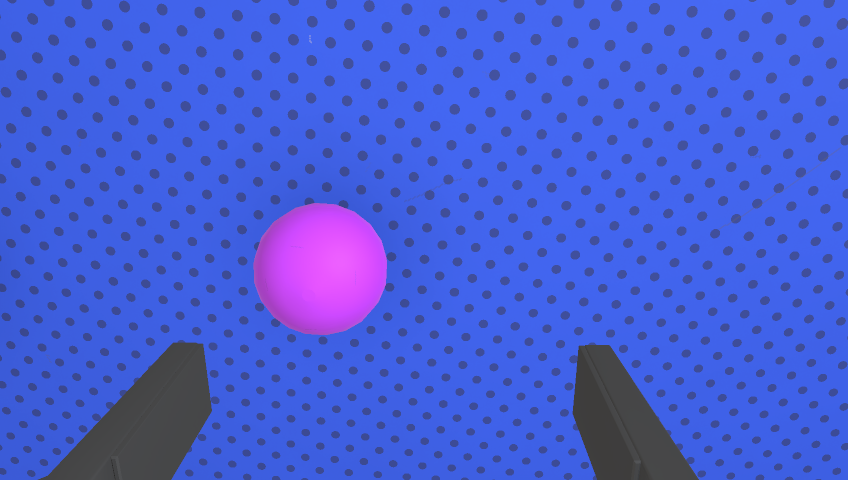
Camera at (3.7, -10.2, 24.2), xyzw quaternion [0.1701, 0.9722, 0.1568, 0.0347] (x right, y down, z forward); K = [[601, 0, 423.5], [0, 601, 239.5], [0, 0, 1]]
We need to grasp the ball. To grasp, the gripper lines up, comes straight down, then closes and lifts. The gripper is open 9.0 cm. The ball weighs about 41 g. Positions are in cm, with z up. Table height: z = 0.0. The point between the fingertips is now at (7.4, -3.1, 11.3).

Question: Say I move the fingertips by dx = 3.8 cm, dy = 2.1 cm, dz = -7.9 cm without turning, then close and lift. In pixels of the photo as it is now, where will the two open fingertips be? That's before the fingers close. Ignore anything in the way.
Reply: (216, 342) and (448, 344)

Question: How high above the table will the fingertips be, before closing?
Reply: 3.4 cm

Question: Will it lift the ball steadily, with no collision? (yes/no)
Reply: no
